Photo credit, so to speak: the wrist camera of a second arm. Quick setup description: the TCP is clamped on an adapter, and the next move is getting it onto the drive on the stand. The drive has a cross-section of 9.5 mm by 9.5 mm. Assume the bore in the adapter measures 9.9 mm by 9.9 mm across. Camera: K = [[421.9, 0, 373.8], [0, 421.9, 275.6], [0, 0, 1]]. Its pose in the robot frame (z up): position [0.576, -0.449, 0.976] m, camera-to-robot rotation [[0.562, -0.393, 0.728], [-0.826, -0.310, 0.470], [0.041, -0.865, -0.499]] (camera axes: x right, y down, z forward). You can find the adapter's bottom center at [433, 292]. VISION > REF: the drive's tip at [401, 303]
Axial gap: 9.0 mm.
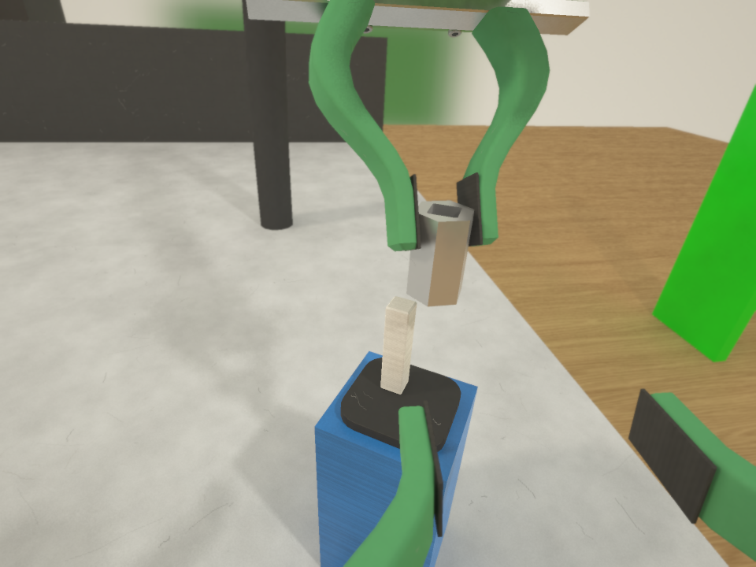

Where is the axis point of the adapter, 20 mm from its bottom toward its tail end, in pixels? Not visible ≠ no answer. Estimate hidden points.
[440, 241]
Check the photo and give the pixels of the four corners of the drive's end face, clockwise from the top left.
[395, 296], [415, 301], [408, 312], [387, 306]
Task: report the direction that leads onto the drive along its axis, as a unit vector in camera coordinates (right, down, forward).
[-0.04, 0.87, 0.50]
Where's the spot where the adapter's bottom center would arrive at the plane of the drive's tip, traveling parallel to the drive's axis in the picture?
[431, 313]
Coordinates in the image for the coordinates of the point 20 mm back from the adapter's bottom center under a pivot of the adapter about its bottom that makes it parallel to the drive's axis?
[440, 241]
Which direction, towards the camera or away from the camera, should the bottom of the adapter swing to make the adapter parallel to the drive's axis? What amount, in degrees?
0.0°
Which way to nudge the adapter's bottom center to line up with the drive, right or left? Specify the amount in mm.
11 mm left
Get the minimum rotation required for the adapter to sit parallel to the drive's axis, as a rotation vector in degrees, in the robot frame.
[0, 0, 0]
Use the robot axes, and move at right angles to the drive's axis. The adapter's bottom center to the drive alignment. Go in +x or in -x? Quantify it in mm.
2 mm -x
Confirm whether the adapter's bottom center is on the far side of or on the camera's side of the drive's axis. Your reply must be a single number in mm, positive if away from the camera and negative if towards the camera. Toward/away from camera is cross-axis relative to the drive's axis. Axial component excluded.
-4
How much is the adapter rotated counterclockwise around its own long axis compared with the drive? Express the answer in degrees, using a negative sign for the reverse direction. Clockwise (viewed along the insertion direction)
5.0
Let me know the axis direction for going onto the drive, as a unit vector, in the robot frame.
[0.00, 0.00, -1.00]
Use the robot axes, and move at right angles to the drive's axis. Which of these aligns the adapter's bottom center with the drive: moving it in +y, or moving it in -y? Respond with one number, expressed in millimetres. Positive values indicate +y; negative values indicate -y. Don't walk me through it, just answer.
12
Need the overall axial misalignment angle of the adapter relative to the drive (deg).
0.0
